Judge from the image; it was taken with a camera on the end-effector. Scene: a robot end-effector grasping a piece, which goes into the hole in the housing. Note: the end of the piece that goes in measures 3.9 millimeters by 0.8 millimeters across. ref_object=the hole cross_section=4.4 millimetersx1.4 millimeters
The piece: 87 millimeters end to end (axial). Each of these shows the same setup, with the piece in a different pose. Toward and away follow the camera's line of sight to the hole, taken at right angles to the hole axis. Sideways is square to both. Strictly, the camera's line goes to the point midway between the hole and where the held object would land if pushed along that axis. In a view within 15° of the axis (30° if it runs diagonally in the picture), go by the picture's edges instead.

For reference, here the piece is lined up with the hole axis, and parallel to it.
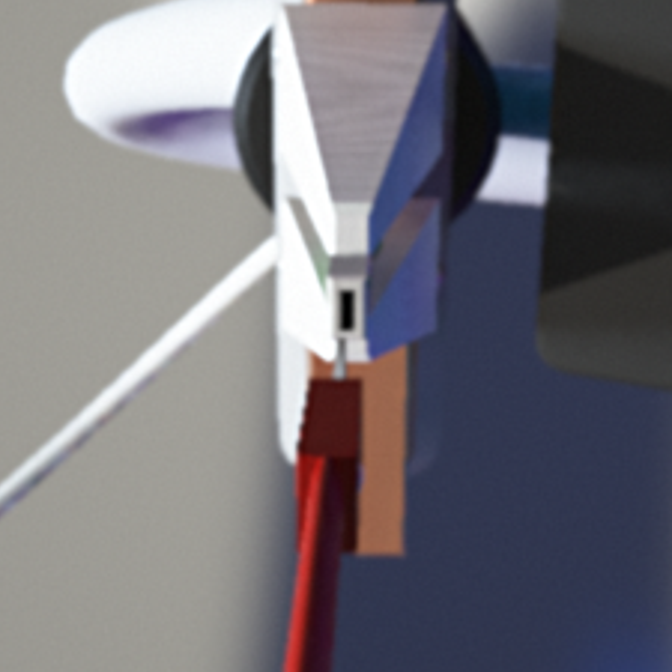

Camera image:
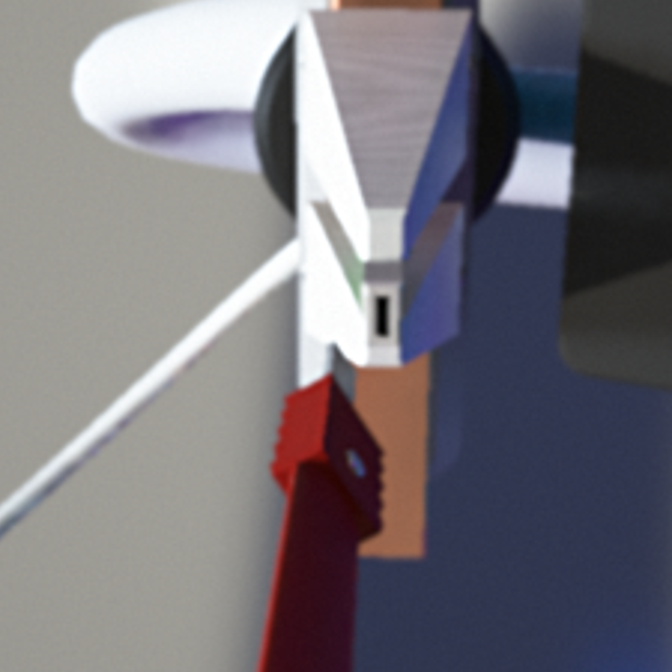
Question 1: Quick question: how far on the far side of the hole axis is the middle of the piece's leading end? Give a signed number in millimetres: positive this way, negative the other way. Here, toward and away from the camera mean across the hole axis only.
-0.7

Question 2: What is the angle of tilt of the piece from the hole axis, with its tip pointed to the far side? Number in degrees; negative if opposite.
0.0

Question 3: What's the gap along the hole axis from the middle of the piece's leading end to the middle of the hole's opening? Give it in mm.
12.5 mm

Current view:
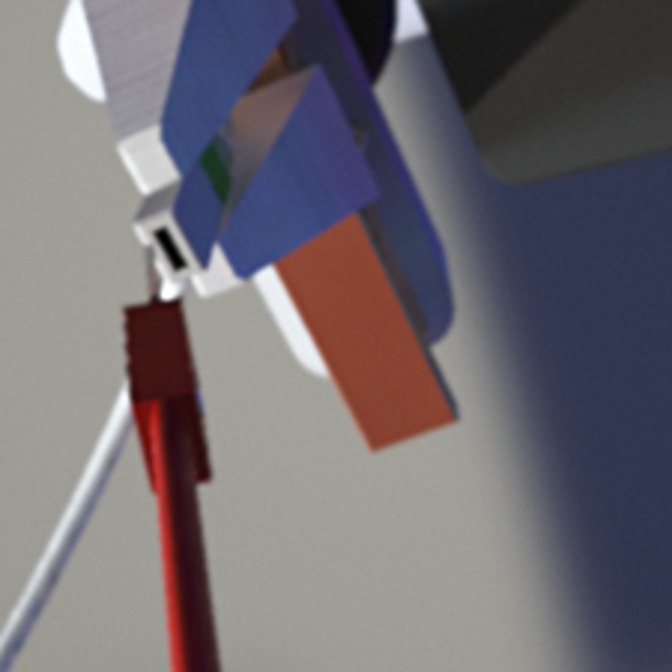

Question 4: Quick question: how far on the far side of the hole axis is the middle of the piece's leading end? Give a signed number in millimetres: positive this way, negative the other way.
-1.1

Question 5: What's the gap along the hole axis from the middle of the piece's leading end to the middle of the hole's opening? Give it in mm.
5.7 mm

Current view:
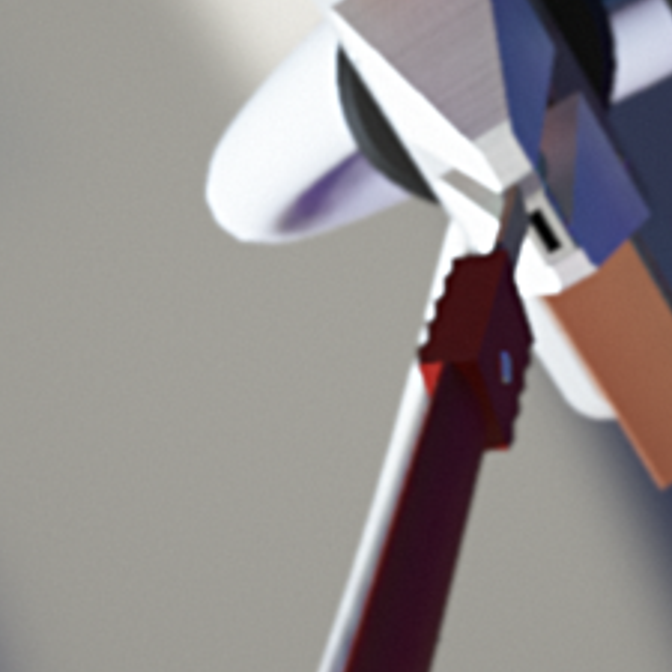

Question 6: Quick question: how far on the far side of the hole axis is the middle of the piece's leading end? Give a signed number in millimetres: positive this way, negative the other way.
-6.8

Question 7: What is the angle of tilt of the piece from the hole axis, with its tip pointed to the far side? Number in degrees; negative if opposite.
-9.3

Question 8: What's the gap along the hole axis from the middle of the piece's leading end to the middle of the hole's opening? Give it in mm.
10.5 mm

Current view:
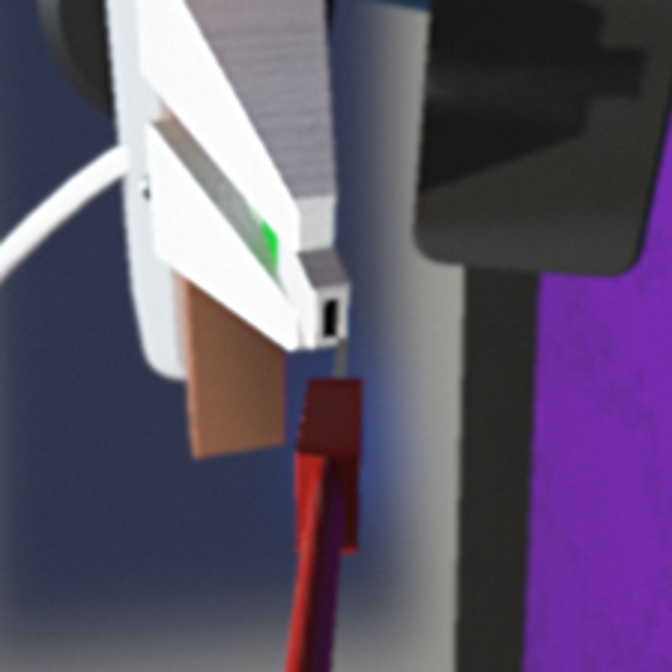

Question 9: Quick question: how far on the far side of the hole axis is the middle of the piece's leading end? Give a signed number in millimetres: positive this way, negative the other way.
-1.0

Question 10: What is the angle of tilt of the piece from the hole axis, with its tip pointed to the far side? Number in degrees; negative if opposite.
18.9

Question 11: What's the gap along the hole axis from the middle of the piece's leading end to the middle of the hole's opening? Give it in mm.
7.2 mm

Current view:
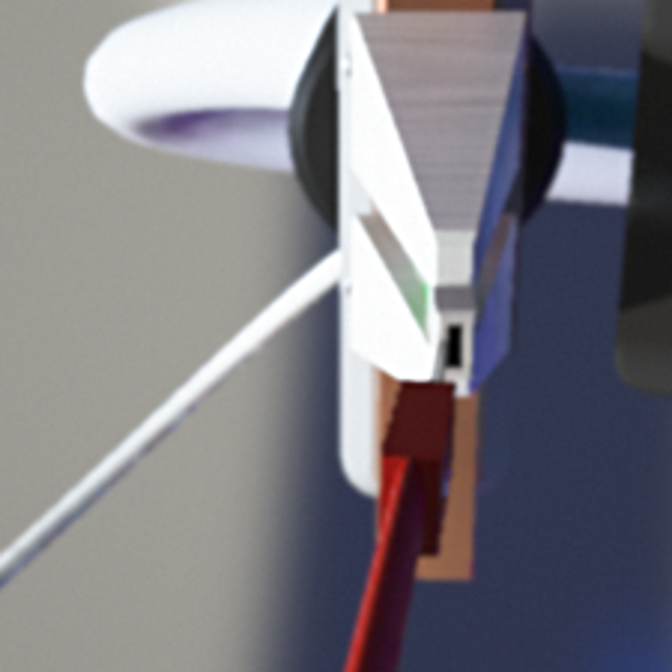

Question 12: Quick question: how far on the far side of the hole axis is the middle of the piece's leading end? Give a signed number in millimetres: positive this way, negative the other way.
-1.4

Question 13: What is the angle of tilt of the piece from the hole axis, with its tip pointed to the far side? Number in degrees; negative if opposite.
1.4

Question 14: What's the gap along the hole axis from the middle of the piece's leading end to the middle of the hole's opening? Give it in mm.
5.3 mm

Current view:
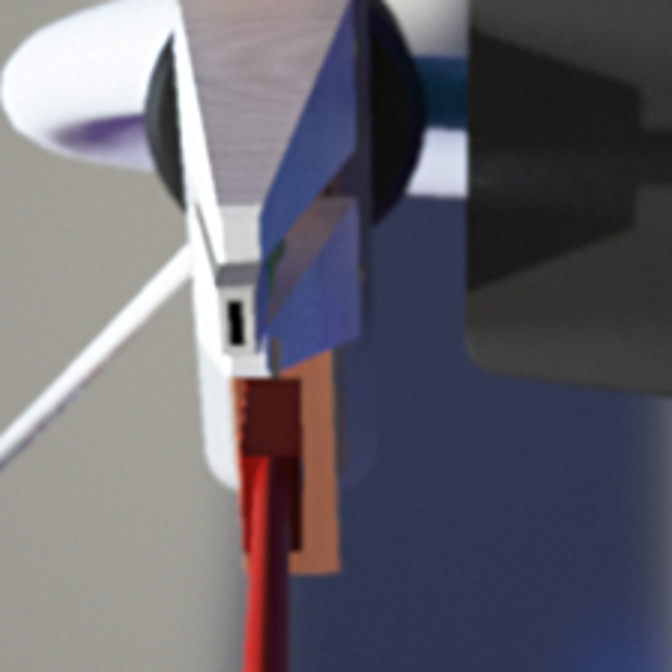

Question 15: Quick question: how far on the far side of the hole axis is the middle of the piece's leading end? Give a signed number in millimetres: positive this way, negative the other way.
1.4

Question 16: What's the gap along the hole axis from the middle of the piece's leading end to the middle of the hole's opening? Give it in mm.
2.8 mm

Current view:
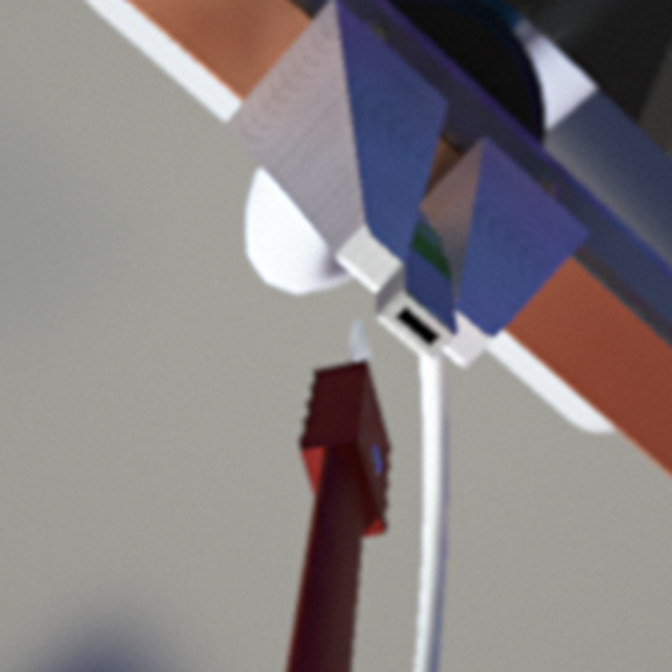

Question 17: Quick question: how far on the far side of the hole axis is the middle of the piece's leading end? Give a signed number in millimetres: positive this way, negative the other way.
-0.8

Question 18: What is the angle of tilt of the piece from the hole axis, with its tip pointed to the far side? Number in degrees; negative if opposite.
-1.8

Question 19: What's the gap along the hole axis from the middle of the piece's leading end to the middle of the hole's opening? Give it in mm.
5.0 mm
